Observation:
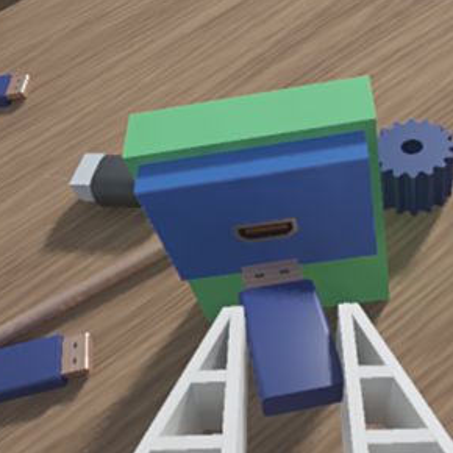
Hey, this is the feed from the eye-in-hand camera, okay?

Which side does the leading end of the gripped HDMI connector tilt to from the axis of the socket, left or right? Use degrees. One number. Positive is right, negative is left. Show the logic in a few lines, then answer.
Leading end at [269, 268]
30 mm back along its center line: [294, 360]
If it were straight, that would be at [271, 375]
The difference has a component of 23.0 px right
At about 4.57 px/mm, that's 23.0 / 4.57 = 5.0 mm
Its tail end leans asin(5.0 / 30) = 10° that way, so its leading end points left
Final answer: -10
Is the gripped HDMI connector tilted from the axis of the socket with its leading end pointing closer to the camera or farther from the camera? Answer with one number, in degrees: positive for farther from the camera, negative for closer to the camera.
10
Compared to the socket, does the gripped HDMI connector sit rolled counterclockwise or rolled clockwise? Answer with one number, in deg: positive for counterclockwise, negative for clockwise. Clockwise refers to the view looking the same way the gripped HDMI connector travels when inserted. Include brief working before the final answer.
Across its leading end, its midline runs from [241, 273] to [296, 264]
Matched to the socket, that would run from [242, 276] to [296, 261]
So it's rolled about 9° clockwise
Final answer: -9
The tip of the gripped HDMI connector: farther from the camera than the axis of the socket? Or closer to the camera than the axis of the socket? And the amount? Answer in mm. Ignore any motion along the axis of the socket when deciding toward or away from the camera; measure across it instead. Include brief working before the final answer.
Leading end at [269, 268], socket at [266, 231]
Gap along the axis ≈ 12.3 mm
Pushed straight in, it lands at [268, 231]
Its miss has a component of 0.6 px farther from the camera
Scale that way ≈ 2.57 px/mm
Offset = 0.6 / 2.57 = 0.2 mm
Final answer: 0.2 mm farther
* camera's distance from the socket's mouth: 16.2 cm
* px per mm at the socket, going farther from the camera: 2.6
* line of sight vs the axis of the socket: 48 degrees
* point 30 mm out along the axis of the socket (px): [267, 328]
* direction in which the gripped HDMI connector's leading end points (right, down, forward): [-0.22, -0.70, 0.68]
